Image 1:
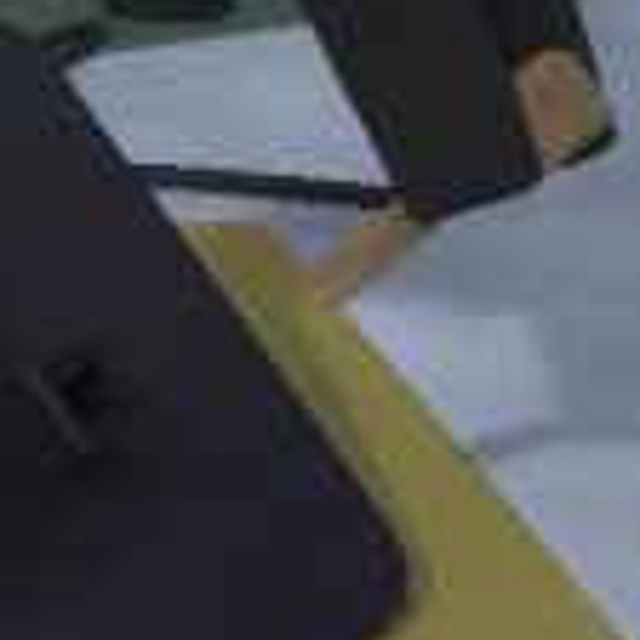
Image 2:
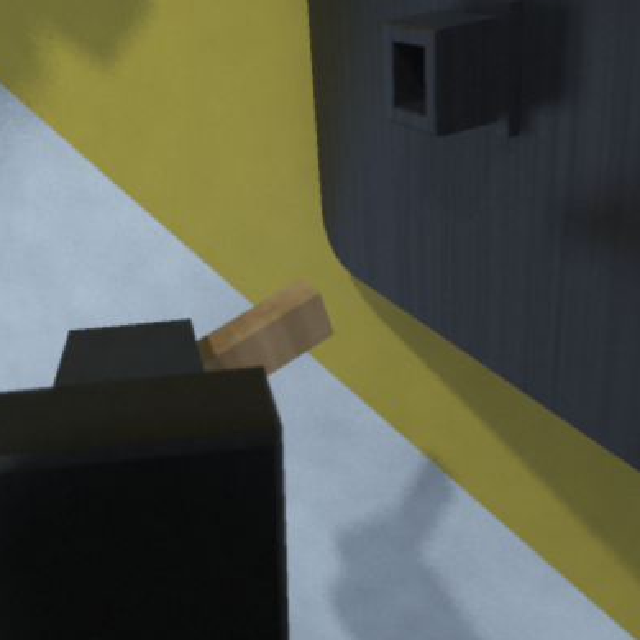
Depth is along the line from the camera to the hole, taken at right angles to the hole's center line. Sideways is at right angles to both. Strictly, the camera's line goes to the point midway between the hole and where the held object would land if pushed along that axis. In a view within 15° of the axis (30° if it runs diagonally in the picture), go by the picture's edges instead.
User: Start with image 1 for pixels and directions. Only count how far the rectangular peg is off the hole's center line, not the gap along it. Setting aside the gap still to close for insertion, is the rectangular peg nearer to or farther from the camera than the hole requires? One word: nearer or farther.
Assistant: farther
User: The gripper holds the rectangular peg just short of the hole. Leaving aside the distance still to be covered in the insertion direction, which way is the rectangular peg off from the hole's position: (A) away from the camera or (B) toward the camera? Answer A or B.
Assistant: A
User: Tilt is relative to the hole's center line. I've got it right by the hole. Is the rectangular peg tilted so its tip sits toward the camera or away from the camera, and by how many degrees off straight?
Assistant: Tip toward the camera, 14°
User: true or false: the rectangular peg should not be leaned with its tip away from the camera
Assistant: false
